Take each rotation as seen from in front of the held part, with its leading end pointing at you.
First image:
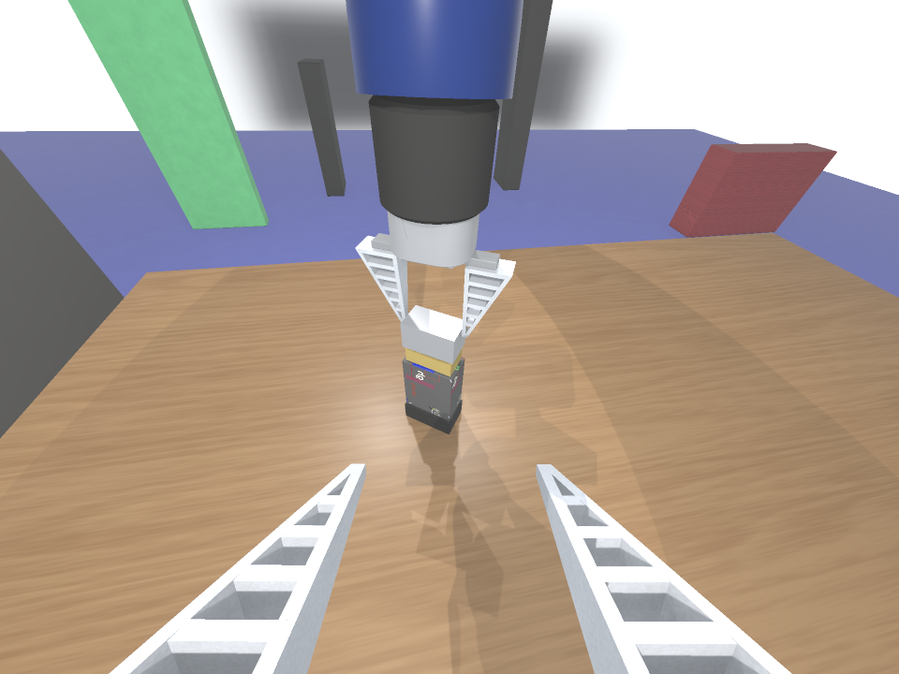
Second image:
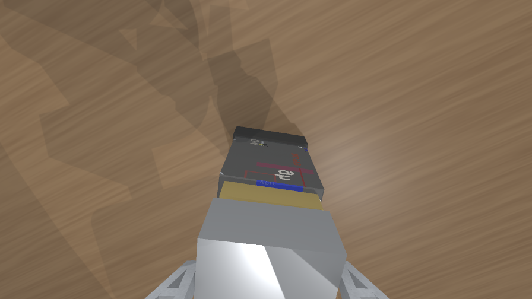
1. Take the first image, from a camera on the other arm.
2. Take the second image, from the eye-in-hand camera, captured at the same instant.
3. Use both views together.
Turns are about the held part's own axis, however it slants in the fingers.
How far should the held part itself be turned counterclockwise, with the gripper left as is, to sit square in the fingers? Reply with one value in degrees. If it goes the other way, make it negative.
-7

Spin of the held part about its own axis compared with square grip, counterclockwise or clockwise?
Counterclockwise
